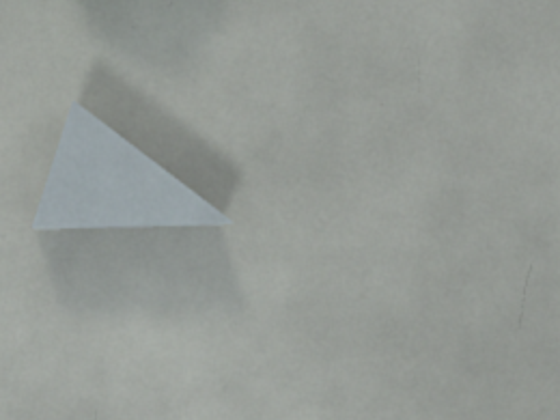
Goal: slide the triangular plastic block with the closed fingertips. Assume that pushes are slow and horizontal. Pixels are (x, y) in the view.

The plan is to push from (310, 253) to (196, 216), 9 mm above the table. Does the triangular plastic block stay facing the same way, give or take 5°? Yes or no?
Yes
